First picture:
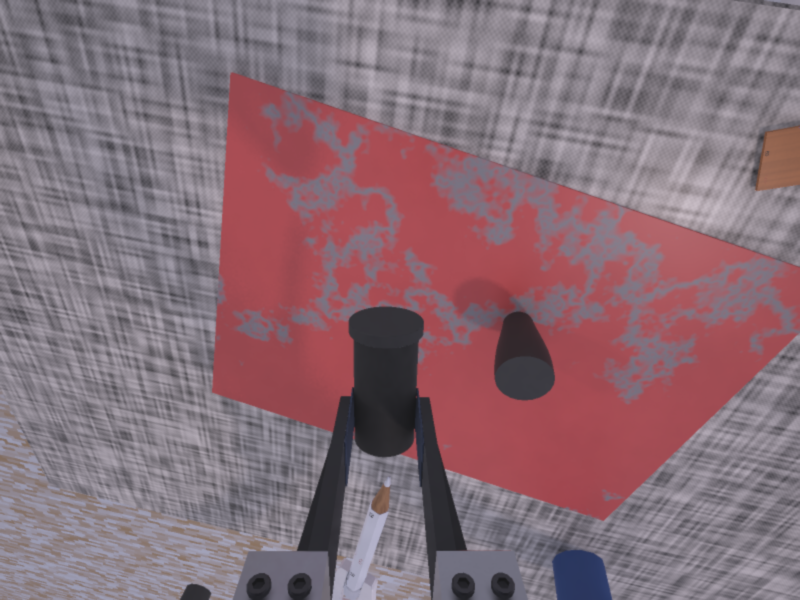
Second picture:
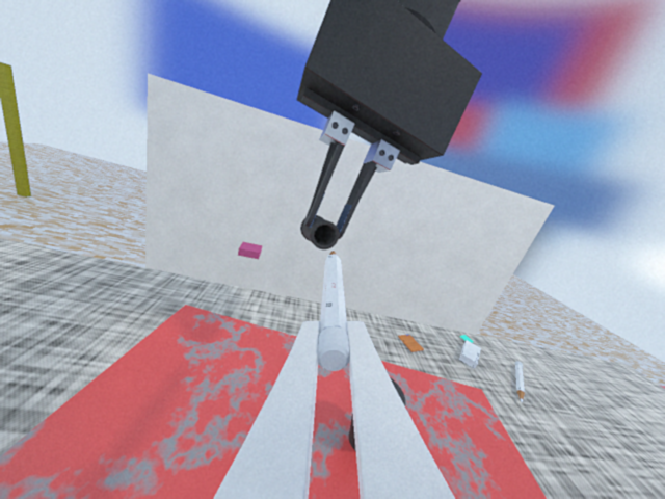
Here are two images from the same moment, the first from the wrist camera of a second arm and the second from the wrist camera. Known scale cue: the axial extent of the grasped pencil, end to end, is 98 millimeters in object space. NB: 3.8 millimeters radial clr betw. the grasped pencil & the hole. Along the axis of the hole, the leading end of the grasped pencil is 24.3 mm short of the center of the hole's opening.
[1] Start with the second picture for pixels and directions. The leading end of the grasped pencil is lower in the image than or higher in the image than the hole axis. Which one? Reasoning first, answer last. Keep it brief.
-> Leading end at [332, 250], hole at [325, 235]
Gap along the axis ≈ 24.3 mm
Pushed straight in, it lands at [324, 243]
Its miss has a component of 8.2 px toward the bottom of the picture
Scale that way ≈ 1.29 px/mm
Offset = 8.2 / 1.29 = 6.4 mm
So: lower
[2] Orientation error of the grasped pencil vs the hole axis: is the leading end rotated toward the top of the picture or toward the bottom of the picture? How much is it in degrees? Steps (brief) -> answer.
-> Leading end at [332, 250]
50 mm back along its center line: [333, 283]
If it were straight, that would be at [360, 271]
The difference has a component of 10.5 px toward the bottom of the picture
At about 2.05 px/mm, that's 10.5 / 2.05 = 5.1 mm
Its back end leans asin(5.1 / 50) = 6° that way, so its leading end points toward the top of the picture
So: up, 6°
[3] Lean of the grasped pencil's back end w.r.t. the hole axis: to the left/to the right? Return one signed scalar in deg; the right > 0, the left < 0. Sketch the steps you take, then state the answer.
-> Leading end at [332, 250]
50 mm back along its center line: [333, 283]
If it were straight, that would be at [360, 271]
The difference has a component of 25.7 px to the left
At about 2.05 px/mm, that's 25.7 / 2.05 = 12.5 mm
Its back end leans asin(12.5 / 50) = 14° that way, so its leading end points to the right
So: -14
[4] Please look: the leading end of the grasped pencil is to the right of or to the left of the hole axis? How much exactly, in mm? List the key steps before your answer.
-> Leading end at [332, 250], hole at [325, 235]
Gap along the axis ≈ 24.3 mm
Pushed straight in, it lands at [324, 243]
Its miss has a component of 0.2 px to the left
Scale that way ≈ 1.28 px/mm
Offset = 0.2 / 1.28 = 0.2 mm
So: left, 0.2 mm
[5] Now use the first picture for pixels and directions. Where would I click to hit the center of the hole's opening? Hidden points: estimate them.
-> [384, 437]
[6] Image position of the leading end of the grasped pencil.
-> [389, 476]
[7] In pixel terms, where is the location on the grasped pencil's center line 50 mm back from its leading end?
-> [367, 542]
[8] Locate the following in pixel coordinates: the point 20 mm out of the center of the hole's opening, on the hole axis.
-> [383, 479]
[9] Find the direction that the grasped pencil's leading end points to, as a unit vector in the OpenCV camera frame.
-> [0.22, -0.83, -0.52]
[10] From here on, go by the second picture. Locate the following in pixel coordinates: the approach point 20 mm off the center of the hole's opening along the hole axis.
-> [331, 239]
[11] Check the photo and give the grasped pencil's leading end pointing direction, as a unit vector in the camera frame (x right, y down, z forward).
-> [0.00, -0.31, 0.95]
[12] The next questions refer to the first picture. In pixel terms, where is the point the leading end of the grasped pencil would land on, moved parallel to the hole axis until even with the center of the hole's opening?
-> [390, 427]
